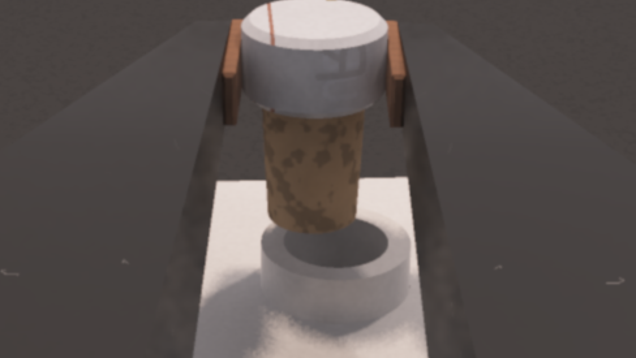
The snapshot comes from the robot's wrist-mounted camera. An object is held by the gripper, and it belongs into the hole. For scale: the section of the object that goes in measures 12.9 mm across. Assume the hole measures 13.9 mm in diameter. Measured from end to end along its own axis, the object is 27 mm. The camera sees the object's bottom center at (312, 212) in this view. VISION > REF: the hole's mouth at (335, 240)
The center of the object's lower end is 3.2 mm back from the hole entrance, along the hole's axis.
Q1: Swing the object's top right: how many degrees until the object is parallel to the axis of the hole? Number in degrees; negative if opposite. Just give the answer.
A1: 0
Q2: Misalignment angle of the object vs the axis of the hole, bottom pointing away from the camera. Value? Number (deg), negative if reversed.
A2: 0
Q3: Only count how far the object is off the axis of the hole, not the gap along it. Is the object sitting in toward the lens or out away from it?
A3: out
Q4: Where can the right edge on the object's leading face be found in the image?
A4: (356, 212)
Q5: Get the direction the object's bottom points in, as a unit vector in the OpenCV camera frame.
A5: [-0.01, 0.93, 0.36]
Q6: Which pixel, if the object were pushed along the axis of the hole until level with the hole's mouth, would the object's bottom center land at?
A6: (311, 233)
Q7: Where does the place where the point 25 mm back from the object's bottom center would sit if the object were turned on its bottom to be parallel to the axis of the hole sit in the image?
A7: (314, 33)
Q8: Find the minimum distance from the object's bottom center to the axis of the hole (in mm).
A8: 3.7 mm
